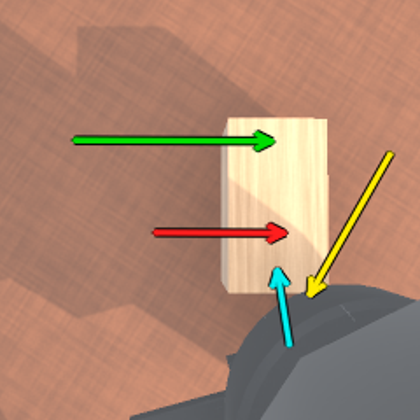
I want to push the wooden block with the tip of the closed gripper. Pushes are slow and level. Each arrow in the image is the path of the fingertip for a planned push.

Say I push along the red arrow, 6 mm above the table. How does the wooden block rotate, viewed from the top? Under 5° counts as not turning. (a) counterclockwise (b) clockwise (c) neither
a

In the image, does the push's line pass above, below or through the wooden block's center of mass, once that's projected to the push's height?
Below it

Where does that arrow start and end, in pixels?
From (155, 232) to (283, 233)
